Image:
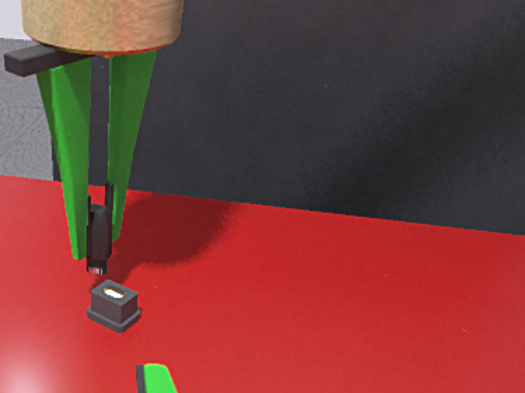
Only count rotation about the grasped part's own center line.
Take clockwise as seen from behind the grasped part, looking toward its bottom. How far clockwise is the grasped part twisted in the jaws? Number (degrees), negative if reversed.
-23
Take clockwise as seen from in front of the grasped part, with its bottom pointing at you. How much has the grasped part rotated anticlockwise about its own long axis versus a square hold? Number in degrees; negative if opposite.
-23
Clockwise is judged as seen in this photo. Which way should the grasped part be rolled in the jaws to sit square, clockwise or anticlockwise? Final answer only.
Clockwise
